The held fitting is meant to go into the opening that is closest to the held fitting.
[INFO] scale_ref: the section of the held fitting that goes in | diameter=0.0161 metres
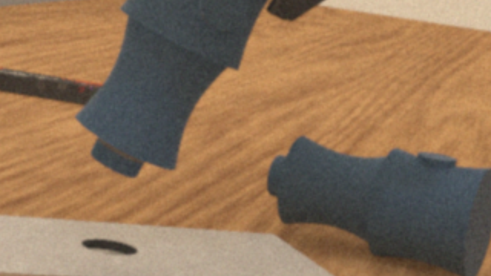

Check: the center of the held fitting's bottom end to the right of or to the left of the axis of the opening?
Left
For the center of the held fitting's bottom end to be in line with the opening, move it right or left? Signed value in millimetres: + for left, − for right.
-2.3
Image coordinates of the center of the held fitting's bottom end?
[112, 165]
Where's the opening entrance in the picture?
[109, 247]
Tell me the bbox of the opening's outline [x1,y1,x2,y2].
[81, 238, 137, 255]
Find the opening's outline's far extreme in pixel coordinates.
[110, 239]
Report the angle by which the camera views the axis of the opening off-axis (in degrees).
75
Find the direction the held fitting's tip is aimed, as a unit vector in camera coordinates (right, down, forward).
[-0.45, 0.89, 0.09]
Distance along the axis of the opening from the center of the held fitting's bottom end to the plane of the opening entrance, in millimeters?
25.0 mm
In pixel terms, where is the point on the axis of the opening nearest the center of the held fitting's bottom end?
[120, 166]
